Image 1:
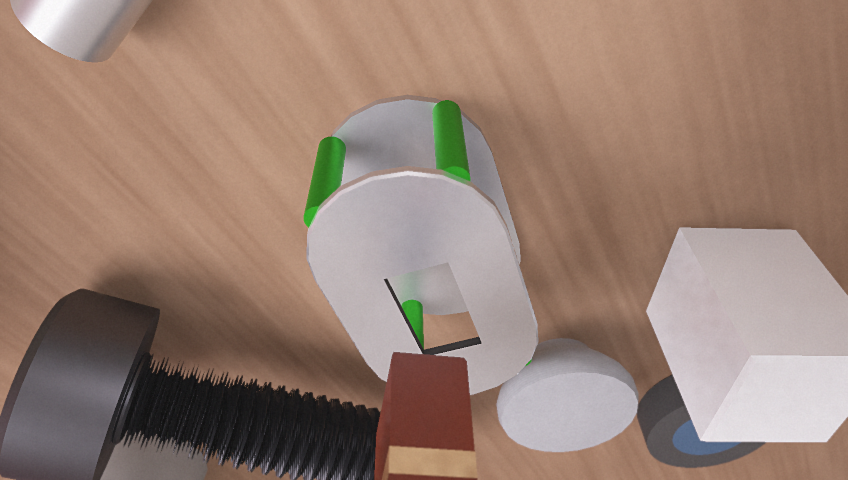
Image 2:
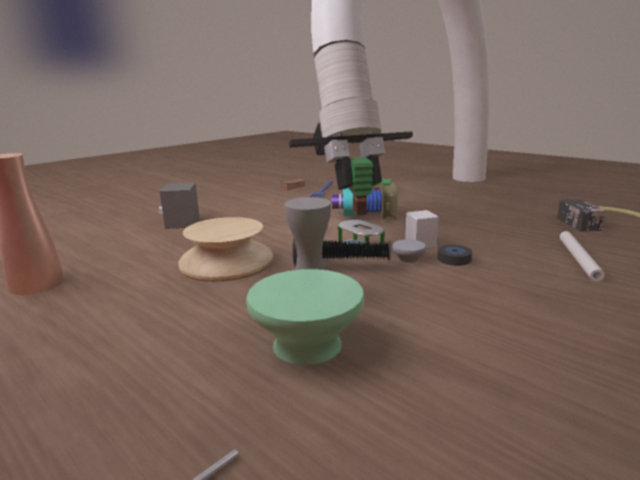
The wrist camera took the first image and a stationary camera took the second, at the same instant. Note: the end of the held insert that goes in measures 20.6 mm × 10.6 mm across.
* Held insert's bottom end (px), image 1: [418, 394]
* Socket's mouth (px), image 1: [435, 313]
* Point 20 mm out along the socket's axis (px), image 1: [440, 411]
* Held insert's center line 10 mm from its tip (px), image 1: [419, 455]
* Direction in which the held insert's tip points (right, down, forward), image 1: [-0.02, -0.66, 0.75]
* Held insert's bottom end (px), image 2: [359, 212]
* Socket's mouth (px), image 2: [362, 227]
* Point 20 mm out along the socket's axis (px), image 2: [362, 209]
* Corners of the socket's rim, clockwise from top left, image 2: [351, 225], [359, 223], [372, 228], [364, 230]
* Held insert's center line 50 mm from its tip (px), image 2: [360, 165]
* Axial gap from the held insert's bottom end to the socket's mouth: 17 mm
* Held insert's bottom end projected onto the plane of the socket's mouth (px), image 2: [359, 227]
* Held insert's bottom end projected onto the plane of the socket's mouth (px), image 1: [417, 313]
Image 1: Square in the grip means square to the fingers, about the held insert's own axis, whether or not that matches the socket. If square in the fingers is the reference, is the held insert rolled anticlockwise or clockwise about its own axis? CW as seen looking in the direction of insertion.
Clockwise
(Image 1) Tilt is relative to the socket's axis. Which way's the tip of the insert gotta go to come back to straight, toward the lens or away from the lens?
Away
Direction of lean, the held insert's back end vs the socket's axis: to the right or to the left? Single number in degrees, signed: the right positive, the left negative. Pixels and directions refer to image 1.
0
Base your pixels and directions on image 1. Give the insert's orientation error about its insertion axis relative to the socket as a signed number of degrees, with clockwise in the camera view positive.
27°
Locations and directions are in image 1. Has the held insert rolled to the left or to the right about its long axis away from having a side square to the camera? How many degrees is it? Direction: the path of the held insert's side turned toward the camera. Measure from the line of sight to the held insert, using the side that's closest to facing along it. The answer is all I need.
Right, 9°
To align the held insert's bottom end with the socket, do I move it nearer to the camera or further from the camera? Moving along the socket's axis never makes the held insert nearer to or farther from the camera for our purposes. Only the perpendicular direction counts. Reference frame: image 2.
Further
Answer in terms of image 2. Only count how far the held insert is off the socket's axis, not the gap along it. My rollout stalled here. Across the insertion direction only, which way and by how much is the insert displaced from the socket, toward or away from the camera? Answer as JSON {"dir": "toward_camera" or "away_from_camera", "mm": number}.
{"dir": "toward_camera", "mm": 1}
